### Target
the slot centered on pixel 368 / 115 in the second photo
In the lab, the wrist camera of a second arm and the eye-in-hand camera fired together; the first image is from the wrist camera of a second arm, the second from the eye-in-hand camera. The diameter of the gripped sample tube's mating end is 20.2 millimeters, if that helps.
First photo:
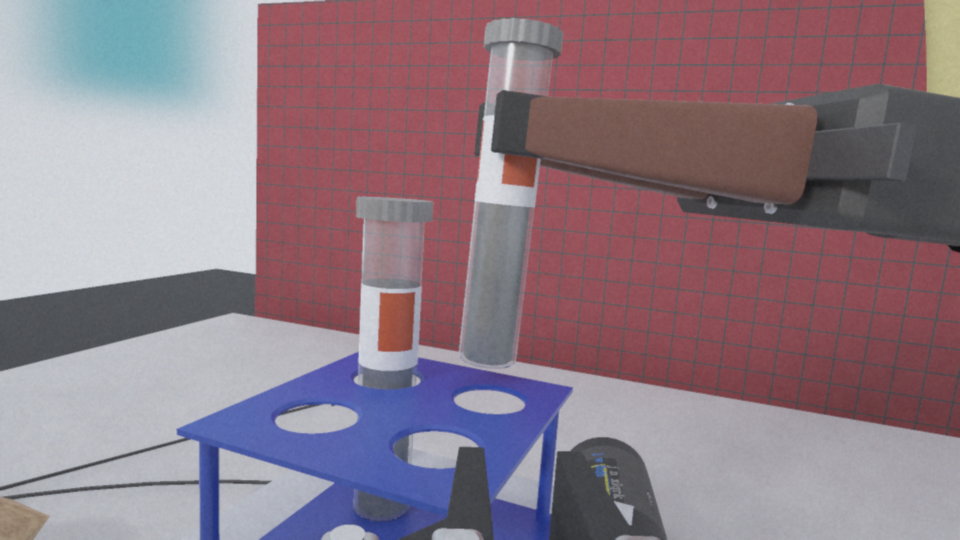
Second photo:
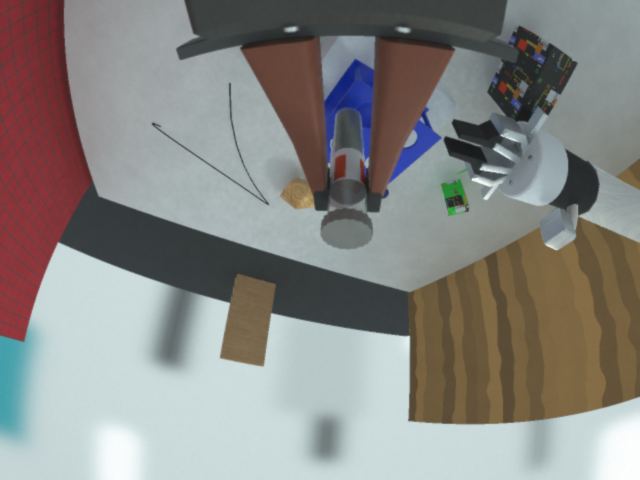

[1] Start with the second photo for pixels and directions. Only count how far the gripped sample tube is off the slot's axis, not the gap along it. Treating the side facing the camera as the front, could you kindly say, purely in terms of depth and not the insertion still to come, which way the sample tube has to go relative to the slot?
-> Toward the back
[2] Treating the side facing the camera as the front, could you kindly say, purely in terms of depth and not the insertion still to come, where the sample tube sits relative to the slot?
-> In front of it
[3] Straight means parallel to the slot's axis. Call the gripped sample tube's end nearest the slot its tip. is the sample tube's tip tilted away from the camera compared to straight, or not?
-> yes
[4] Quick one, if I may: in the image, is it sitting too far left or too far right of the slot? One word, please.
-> left
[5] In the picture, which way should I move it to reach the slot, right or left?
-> right
